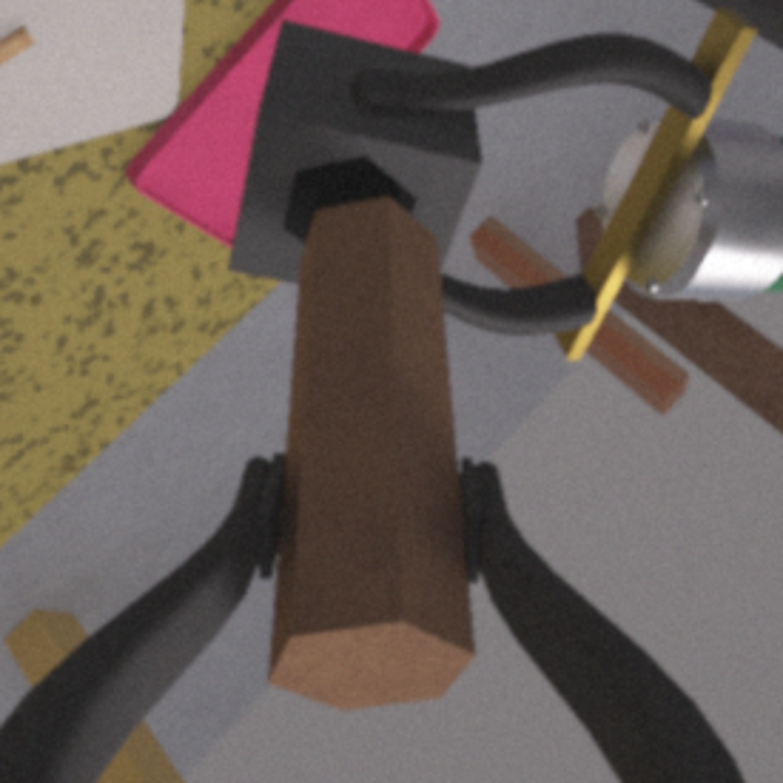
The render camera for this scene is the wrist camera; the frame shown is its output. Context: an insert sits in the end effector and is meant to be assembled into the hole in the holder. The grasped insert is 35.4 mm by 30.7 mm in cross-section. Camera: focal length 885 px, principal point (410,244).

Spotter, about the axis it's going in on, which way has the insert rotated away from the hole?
Clockwise

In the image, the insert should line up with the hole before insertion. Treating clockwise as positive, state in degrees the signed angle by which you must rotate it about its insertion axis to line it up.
-2°

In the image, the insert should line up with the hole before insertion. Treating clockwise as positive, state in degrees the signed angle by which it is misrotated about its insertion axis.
+2°

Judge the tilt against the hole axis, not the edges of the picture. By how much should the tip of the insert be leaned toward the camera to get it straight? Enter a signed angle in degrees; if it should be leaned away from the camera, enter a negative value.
-5°

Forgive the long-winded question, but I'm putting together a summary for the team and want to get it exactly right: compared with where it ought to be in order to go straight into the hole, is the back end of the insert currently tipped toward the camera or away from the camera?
Away

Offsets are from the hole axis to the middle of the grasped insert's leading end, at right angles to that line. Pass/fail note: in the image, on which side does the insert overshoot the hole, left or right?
Right

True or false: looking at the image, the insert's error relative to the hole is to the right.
True

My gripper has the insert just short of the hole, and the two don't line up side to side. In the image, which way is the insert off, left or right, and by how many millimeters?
Right, 5.4 mm

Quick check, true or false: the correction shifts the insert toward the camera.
True

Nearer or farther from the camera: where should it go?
nearer

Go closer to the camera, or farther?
Closer.

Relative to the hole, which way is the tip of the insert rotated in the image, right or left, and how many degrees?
Left, 2 degrees

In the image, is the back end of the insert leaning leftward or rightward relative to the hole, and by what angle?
Rightward, 2°

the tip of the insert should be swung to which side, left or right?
right
